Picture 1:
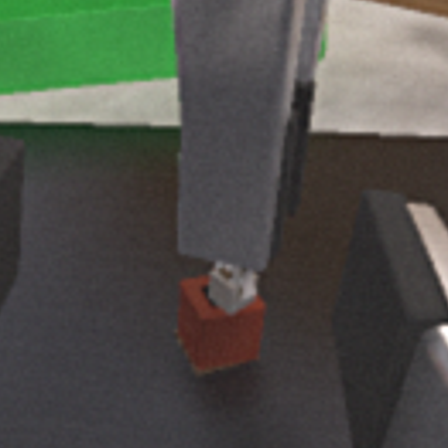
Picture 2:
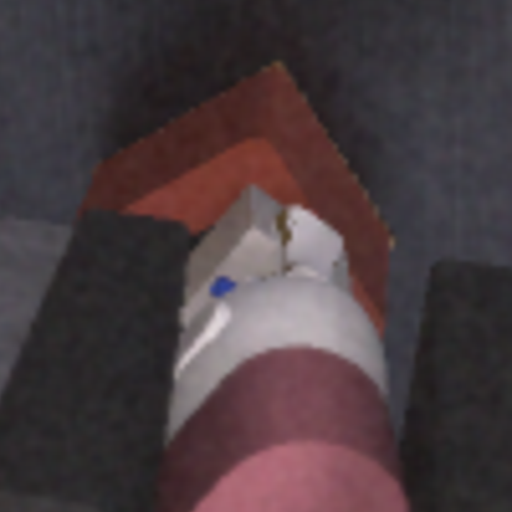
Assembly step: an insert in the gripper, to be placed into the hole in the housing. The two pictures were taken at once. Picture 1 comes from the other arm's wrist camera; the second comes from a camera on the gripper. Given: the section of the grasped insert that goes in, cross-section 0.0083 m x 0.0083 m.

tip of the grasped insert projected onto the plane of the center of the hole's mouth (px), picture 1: x=231, y=302
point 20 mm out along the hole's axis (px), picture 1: x=228, y=228
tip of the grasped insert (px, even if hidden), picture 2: x=260, y=259

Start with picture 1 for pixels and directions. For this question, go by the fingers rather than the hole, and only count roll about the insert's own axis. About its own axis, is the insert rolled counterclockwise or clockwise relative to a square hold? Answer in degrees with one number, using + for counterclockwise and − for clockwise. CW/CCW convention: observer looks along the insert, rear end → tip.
-31
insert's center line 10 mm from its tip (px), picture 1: x=234, y=269
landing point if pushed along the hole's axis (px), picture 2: x=261, y=256
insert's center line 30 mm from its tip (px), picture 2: x=273, y=463

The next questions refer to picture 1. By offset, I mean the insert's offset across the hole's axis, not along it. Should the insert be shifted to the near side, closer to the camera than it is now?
No
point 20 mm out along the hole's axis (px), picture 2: x=191, y=419
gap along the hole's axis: 1 mm
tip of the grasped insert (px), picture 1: x=231, y=299
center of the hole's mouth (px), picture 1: x=222, y=294

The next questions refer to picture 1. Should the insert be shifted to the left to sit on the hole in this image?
Yes

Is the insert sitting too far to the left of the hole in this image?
No
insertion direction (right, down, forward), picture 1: [-0.05, 0.88, 0.46]

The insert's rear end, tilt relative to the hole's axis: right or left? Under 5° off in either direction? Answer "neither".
neither

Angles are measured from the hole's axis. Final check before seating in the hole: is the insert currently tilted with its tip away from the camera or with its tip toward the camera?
It is tilted with its tip 6° away from the camera.
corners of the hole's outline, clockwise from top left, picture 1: x=199, y=287, x=232, y=281, x=245, y=301, x=212, y=307
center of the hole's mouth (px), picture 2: x=222, y=291

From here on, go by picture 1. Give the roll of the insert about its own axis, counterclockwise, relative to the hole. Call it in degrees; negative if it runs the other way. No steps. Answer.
20

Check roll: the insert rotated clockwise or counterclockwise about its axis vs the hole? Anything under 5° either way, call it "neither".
counterclockwise

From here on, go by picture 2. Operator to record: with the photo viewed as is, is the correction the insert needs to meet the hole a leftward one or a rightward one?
Leftward

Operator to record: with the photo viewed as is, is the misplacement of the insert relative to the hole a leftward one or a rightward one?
Rightward
